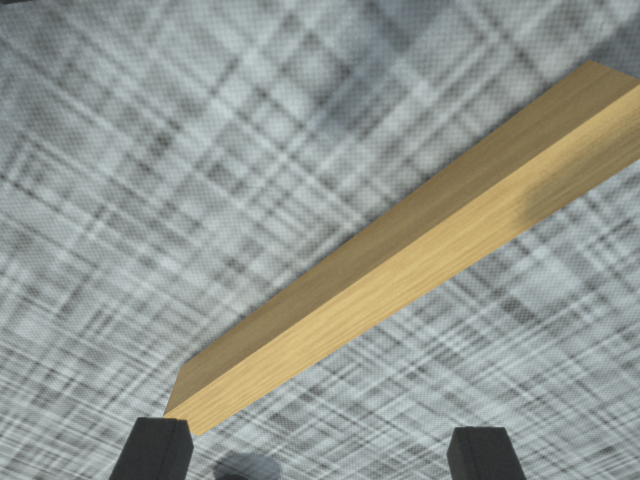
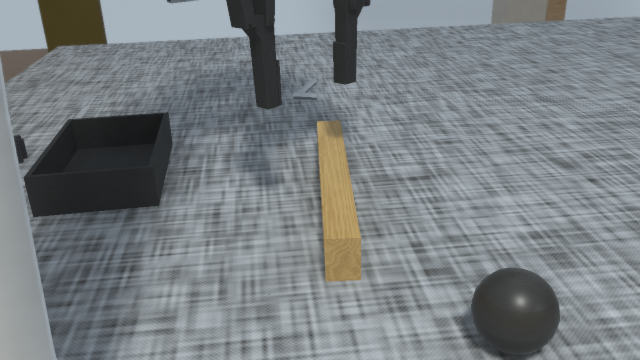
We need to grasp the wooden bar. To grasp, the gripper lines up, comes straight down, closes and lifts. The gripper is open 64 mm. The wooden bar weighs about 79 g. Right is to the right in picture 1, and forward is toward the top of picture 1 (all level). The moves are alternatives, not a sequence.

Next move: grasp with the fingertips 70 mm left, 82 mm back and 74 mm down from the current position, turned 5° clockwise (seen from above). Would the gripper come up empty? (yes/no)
yes

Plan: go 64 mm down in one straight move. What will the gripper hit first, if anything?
The wooden bar

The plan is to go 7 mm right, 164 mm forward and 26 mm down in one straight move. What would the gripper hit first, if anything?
Nothing

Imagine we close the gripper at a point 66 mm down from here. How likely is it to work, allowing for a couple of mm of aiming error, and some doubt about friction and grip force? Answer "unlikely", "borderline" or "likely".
unlikely

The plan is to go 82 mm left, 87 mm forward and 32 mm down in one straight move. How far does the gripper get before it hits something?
All the way

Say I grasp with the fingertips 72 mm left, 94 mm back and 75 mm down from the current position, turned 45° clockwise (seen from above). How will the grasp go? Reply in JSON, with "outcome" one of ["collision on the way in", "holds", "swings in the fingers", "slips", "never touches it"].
{"outcome": "never touches it"}

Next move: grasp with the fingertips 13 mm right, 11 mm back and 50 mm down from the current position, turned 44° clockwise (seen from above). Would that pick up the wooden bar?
No

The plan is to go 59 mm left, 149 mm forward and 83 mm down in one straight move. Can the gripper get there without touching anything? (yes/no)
no

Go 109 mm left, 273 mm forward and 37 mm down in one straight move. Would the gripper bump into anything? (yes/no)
no

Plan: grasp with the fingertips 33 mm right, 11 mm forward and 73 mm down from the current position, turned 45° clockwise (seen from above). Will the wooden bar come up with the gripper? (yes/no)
yes

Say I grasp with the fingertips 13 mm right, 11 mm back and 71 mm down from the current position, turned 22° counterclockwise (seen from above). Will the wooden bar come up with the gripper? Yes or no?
No
